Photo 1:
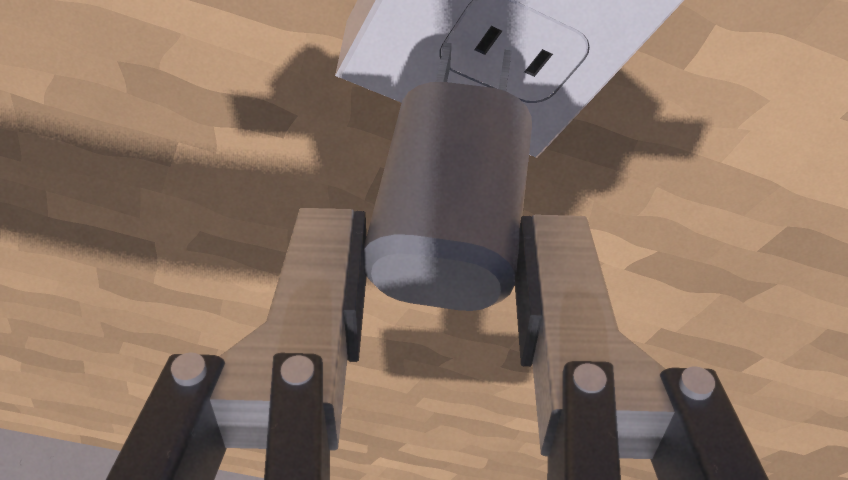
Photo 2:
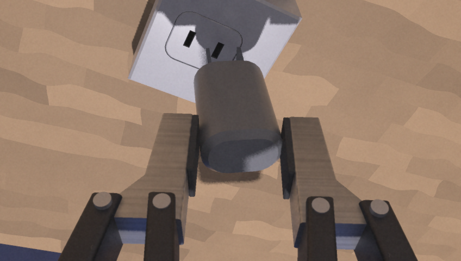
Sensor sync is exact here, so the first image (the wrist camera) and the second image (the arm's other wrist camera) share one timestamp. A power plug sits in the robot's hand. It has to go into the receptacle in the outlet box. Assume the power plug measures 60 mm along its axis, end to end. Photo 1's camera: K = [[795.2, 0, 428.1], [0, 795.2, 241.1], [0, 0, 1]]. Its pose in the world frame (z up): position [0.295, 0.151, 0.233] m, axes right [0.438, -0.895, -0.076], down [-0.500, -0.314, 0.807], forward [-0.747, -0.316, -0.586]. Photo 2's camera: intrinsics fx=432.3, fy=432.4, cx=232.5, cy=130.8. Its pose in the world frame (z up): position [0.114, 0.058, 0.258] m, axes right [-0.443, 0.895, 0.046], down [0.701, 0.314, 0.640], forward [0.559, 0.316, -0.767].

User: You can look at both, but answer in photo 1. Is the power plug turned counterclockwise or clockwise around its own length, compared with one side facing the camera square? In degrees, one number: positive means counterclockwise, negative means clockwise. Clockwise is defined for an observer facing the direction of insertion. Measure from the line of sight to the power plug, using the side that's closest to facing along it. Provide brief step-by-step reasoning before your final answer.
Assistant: Across its tip, its midline runs from (444, 53) to (510, 61)
Square to the camera, that would run from (444, 51) to (509, 63)
So it's rolled about 4° counterclockwise
=> 4

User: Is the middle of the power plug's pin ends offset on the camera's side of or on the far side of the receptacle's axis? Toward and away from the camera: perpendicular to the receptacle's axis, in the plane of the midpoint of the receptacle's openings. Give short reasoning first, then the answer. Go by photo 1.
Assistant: Photo 1: tip at (477, 57), receptacle at (513, 52)
Photo 2: tip at (222, 53), receptacle at (203, 44)
Let g be the gap along the axis, d the offset away from photo 1's camera, and s the offset to the right in photo 1
s ≈ -7.8 mm
In photo 1 it looks 1.1 mm out along the axis: 0.65 g + 0.76 d + 0.03 s = 1.1
In photo 2 it looks 3.3 mm out along the axis: 0.48 g - 0.88 d + 0.08 s = 3.3
Solving: g = 4.4 mm, d = -2.0 mm
=> camera's side

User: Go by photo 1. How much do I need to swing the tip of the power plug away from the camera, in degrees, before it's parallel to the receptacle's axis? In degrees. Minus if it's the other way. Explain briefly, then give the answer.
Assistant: If it were straight, the power plug would be seen about 41° from end-on
It's seen about 39° from end-on
Its rear end leans 41 - 39 = 2° towards the camera, so its tip points away from the camera
=> -2

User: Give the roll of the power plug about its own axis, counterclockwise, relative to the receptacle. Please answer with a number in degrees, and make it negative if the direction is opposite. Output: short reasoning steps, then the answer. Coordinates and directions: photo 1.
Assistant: Across its tip, its midline runs from (444, 53) to (510, 61)
Matched to the receptacle, that would run from (448, 42) to (505, 71)
So it's rolled about 25° counterclockwise
=> 25

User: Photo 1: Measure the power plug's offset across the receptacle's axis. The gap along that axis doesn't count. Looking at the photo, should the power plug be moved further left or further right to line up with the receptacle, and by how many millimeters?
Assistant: Further right, 7.8 mm

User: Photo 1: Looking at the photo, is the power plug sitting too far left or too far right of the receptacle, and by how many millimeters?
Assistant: Too far left, 7.8 mm
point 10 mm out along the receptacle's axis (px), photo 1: (512, 83)
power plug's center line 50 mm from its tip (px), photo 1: (443, 238)
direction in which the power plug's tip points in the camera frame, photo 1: [0.15, -0.78, 0.61]
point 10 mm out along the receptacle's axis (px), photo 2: (203, 57)
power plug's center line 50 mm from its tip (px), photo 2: (239, 135)
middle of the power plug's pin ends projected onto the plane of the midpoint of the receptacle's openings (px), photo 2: (222, 48)
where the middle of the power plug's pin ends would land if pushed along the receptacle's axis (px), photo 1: (478, 43)

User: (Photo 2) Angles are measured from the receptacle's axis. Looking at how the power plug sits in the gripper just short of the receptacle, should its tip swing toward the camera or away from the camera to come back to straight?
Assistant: Its tip should swing 2° away from the camera.

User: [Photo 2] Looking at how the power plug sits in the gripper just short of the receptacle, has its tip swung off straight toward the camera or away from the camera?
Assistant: Its tip has swung 2° toward the camera.
